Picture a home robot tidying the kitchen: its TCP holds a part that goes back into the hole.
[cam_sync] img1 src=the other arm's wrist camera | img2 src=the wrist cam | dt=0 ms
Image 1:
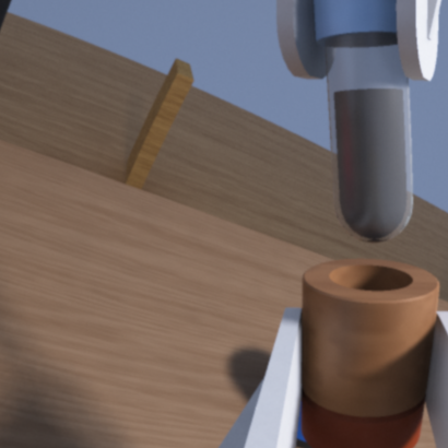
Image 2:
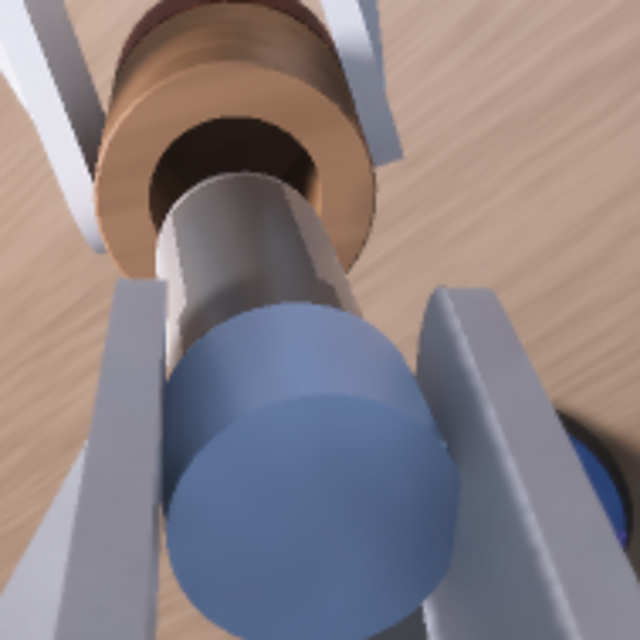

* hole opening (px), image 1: (371, 276)
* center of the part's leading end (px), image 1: (374, 241)
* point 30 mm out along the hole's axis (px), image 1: (377, 136)
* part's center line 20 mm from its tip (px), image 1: (371, 146)
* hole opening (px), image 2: (235, 199)
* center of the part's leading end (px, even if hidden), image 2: (234, 229)
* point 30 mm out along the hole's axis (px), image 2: (242, 323)
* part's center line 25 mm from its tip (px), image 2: (263, 332)
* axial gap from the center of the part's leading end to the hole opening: 7.9 mm
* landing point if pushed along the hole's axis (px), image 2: (232, 200)
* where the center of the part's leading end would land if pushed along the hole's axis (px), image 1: (372, 276)
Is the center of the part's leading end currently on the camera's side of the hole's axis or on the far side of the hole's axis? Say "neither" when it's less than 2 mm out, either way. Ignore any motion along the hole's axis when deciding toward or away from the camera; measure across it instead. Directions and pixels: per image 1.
neither
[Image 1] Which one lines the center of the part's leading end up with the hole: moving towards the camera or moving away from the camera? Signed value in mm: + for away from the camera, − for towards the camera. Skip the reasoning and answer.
-0.1
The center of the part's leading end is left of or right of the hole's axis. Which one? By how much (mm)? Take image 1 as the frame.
0.3 mm right
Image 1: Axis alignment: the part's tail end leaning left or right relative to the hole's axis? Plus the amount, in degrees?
5° left
